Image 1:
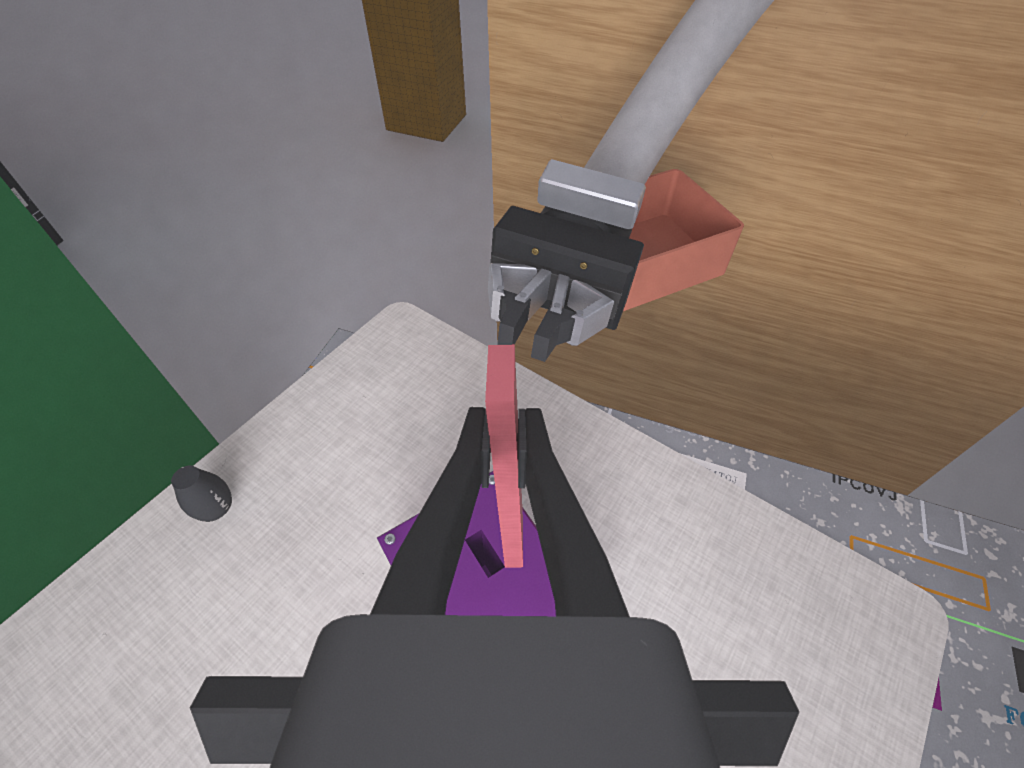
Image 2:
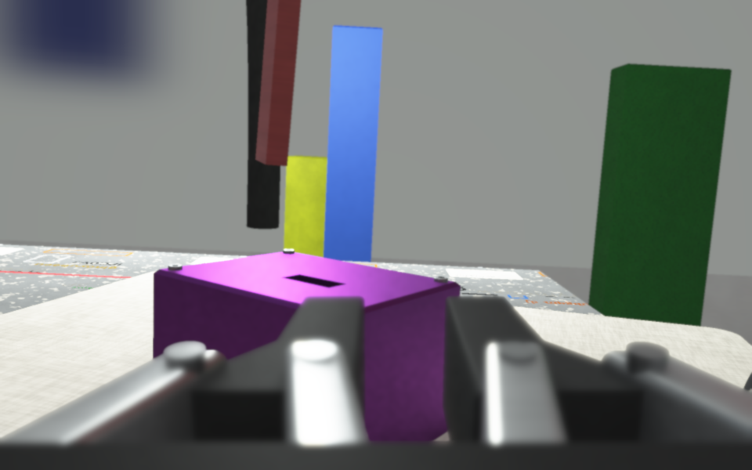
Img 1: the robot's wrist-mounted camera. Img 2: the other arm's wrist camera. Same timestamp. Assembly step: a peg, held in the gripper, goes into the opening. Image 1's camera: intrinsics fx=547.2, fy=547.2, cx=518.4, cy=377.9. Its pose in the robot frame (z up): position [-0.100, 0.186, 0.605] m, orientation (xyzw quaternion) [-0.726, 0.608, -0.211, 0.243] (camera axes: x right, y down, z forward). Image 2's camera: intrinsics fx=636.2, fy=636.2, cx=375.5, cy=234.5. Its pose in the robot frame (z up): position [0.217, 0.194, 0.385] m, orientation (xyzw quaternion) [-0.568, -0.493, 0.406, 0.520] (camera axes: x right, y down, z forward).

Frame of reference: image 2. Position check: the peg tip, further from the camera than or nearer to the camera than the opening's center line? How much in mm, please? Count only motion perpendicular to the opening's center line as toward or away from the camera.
7.1 mm further
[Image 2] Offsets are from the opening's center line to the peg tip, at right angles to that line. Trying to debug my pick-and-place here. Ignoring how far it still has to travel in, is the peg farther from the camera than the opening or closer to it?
Farther
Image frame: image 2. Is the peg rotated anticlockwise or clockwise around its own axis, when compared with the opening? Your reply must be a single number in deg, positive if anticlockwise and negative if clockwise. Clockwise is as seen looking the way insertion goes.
-34
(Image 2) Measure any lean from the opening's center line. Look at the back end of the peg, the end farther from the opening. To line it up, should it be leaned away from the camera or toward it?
Away
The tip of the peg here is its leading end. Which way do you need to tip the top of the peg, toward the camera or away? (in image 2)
away
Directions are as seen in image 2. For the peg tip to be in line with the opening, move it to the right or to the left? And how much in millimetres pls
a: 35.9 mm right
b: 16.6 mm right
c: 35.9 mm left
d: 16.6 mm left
b
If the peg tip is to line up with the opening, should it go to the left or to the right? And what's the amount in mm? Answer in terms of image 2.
16.6 mm right
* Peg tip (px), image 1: (514, 543)
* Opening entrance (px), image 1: (484, 553)
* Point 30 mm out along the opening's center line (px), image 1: (482, 529)
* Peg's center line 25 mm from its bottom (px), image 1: (512, 516)
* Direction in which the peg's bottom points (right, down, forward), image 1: [0.03, 0.65, 0.76]
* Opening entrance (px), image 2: (313, 280)
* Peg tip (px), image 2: (270, 162)
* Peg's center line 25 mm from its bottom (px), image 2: (276, 91)
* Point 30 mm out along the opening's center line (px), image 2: (316, 197)
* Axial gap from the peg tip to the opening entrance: 41.1 mm
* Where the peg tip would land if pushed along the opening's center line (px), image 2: (267, 275)
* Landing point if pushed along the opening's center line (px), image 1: (513, 575)
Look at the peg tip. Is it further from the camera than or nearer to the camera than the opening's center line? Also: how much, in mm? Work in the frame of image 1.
11.7 mm nearer
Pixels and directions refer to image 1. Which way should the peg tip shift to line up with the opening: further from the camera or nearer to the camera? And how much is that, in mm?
11.7 mm further
